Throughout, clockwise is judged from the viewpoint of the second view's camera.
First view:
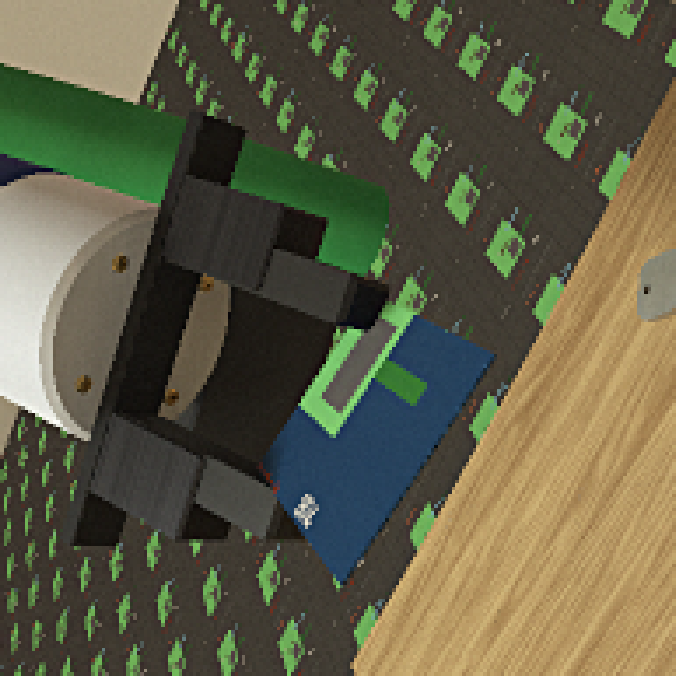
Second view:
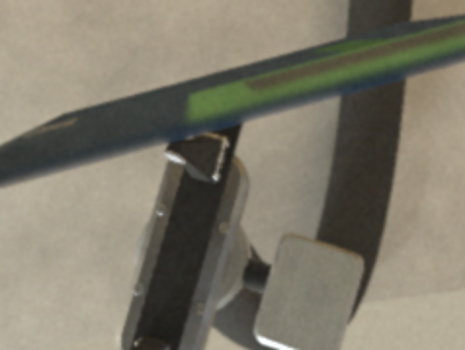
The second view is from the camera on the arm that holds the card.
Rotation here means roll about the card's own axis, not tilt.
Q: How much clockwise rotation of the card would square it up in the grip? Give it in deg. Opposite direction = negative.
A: 16
